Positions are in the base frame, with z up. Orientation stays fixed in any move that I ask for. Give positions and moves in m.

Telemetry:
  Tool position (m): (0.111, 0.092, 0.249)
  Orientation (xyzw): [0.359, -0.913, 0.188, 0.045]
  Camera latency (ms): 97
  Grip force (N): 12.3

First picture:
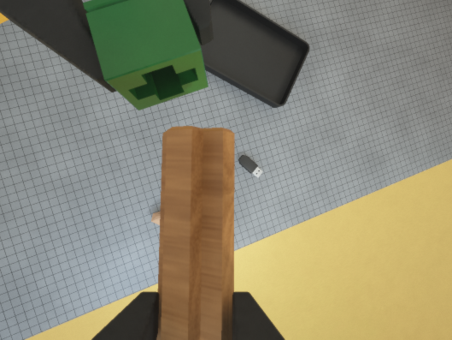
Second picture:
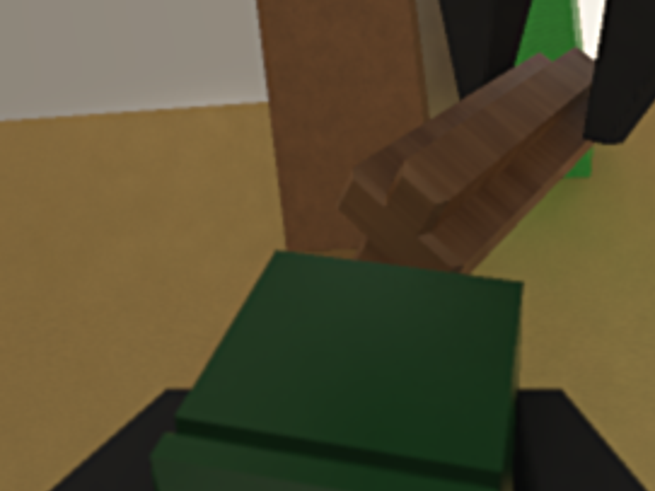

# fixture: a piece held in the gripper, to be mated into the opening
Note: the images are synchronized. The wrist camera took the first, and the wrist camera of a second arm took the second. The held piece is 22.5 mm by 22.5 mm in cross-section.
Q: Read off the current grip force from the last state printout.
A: 12.3 N
